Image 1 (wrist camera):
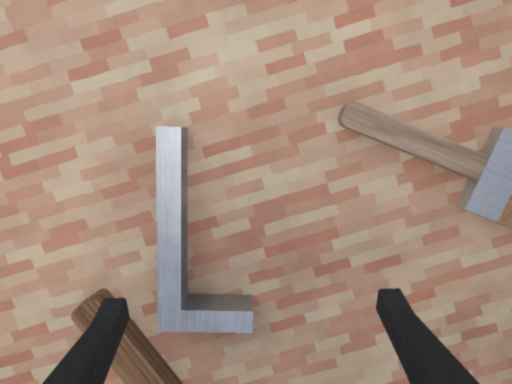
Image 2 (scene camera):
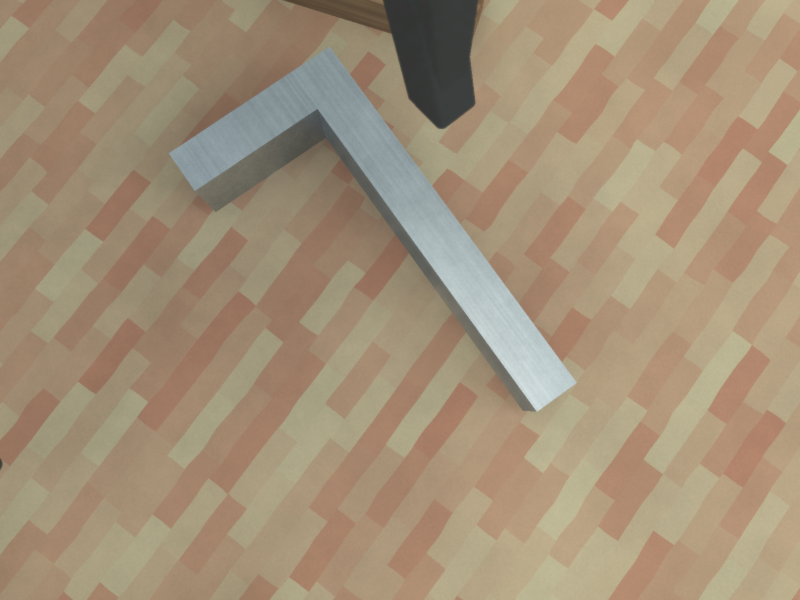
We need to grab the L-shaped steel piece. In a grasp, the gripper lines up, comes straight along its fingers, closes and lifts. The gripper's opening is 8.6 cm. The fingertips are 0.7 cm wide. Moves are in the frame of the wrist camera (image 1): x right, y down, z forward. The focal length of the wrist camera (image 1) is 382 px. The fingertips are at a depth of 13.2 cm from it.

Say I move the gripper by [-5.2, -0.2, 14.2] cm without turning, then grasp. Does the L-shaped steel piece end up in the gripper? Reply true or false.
true

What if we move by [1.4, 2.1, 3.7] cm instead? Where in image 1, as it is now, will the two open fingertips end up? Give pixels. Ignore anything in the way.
[188, 330] and [382, 323]

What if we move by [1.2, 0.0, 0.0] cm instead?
[162, 307] and [409, 299]

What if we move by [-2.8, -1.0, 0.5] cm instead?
[54, 276] and [293, 268]

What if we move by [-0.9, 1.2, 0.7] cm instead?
[111, 335] and [347, 326]

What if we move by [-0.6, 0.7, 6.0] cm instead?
[156, 285] and [327, 279]

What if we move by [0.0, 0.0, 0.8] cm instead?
[136, 302] and [369, 294]

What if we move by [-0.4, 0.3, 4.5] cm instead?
[152, 285] and [338, 279]

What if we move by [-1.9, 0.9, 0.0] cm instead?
[74, 334] and [323, 325]
